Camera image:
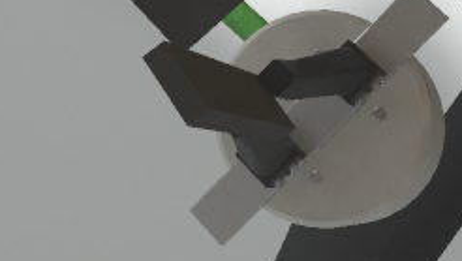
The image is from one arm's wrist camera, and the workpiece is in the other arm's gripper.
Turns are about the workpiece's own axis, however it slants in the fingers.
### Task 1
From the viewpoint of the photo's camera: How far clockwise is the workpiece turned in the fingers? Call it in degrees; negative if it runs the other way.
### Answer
9
